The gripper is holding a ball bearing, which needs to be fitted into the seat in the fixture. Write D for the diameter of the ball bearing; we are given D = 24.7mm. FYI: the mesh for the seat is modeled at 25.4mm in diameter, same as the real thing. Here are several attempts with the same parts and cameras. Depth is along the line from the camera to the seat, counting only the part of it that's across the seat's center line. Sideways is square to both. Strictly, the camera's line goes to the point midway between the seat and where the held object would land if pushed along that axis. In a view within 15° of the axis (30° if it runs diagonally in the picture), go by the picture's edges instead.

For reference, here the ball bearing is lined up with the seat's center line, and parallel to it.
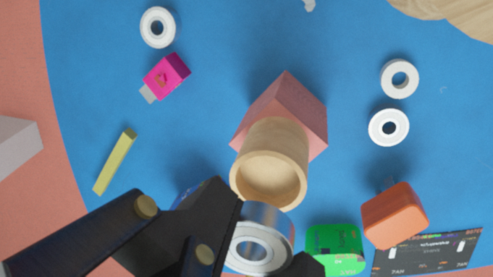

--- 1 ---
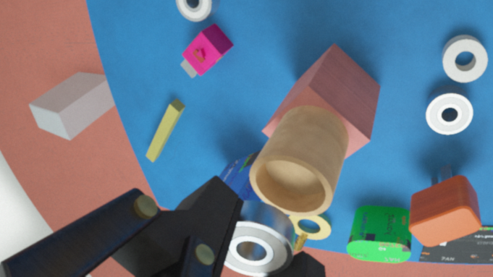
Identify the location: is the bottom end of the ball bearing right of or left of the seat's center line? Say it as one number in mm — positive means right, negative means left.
-4
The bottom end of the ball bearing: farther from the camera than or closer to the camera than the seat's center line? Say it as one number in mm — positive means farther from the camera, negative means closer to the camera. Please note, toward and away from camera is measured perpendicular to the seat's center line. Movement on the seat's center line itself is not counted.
5
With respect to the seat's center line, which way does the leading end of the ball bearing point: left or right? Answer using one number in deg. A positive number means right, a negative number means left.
-9

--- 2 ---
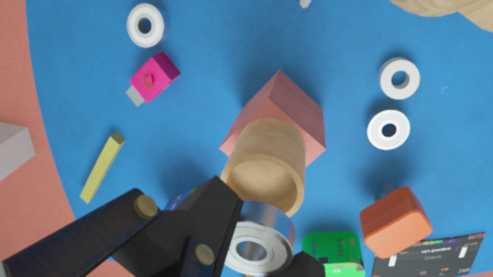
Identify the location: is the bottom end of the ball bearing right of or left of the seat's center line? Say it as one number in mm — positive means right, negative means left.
1
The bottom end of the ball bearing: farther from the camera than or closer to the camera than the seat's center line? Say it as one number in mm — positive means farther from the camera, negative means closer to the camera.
4
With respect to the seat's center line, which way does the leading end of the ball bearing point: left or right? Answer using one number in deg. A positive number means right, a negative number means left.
1

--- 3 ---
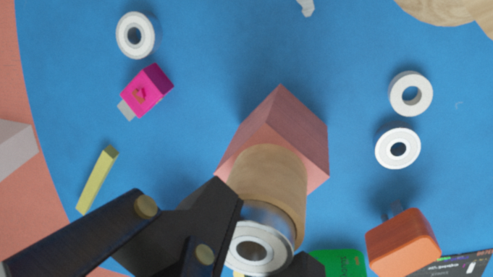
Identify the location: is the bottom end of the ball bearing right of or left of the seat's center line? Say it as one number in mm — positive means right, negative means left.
0
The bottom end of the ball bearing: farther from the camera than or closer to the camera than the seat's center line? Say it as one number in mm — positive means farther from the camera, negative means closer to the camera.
0
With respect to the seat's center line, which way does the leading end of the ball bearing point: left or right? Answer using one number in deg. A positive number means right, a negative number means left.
0

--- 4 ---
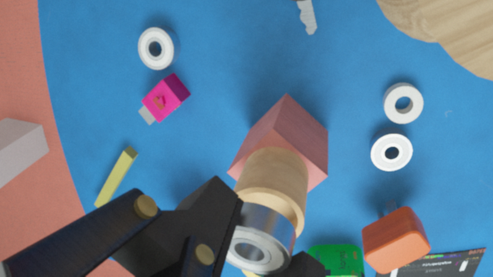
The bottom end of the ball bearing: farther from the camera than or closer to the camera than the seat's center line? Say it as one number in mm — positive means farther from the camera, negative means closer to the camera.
-11
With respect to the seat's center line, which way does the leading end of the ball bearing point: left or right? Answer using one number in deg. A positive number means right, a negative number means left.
4
